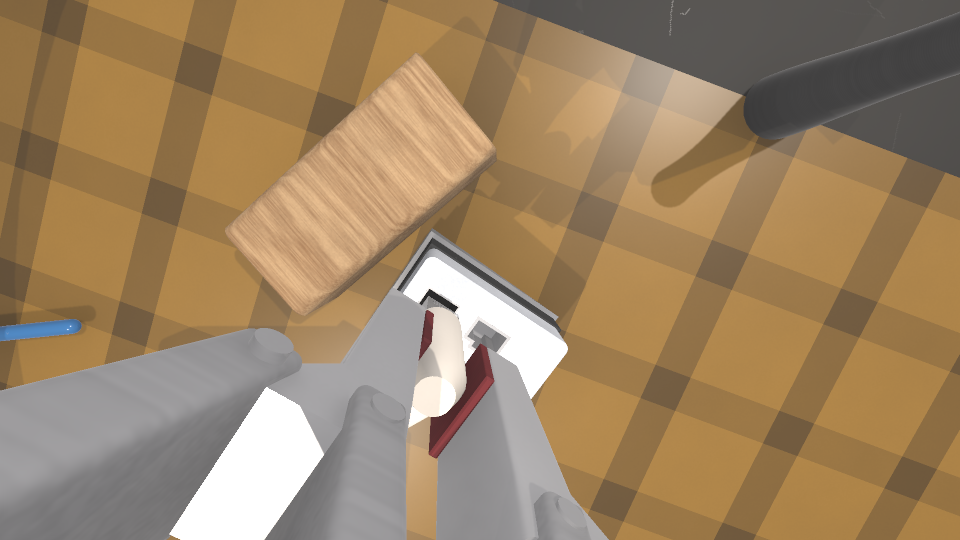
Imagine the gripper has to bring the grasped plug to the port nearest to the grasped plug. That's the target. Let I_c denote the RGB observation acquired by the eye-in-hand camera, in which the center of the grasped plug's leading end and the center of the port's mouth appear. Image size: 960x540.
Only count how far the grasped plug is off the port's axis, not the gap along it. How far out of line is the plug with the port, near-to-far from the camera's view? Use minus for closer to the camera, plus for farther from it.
-1.0 mm
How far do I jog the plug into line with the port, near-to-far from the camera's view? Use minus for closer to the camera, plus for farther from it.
+1.0 mm
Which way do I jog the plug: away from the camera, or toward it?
away
